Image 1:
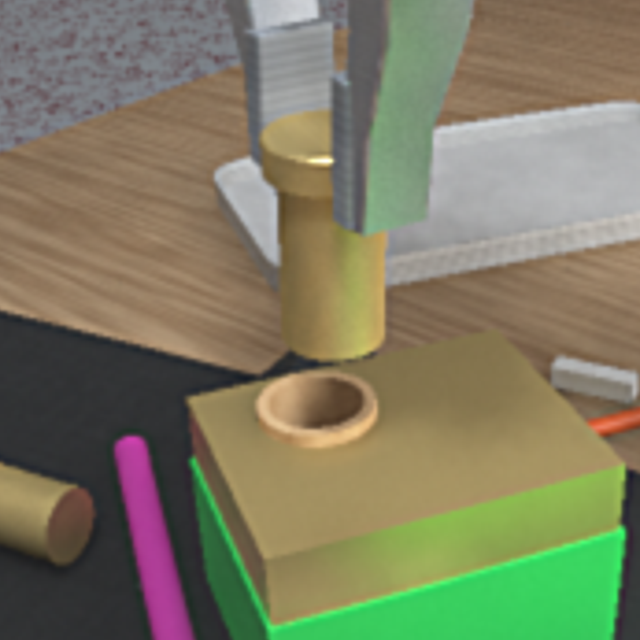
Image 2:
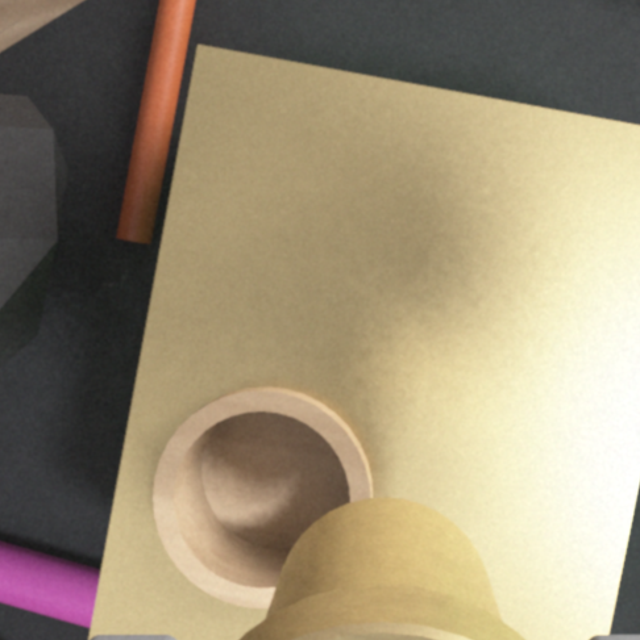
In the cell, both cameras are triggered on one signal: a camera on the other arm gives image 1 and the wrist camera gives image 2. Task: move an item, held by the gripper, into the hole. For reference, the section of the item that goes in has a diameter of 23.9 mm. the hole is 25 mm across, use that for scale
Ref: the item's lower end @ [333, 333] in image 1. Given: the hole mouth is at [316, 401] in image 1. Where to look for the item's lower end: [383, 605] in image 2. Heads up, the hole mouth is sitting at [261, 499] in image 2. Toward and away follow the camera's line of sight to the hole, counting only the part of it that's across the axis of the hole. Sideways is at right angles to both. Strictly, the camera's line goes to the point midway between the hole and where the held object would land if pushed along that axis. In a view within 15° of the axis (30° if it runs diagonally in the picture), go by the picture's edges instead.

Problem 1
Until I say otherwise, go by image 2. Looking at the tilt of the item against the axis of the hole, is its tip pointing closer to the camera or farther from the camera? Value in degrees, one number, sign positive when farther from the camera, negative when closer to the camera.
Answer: 2

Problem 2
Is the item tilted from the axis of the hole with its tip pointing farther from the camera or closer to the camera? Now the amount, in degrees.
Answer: 2° farther

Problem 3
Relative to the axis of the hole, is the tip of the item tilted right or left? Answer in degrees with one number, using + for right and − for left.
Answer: -2

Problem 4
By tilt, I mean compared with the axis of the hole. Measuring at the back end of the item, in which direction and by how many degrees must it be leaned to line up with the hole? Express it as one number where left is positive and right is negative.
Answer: +2°
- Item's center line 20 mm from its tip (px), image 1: [332, 256]
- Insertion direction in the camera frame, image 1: [0.07, 0.85, 0.52]
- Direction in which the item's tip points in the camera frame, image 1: [0.03, 0.84, 0.55]
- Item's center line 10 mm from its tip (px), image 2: [383, 637]
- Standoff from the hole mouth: 30 mm
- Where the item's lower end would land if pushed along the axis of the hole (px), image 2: [394, 529]
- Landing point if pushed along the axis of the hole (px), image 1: [339, 440]

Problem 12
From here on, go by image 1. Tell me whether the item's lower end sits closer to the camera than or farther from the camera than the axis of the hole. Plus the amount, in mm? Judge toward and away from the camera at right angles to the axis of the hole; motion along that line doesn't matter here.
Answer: 18 mm closer

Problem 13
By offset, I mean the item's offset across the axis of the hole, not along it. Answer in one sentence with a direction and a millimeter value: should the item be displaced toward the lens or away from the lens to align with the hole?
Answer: It should be displaced 18 mm away from the lens.

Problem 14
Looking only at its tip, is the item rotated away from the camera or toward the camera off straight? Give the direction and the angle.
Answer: Away from the camera, 2°

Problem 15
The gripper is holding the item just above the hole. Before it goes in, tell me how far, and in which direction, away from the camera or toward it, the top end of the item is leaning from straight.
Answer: 2 degrees, toward the camera
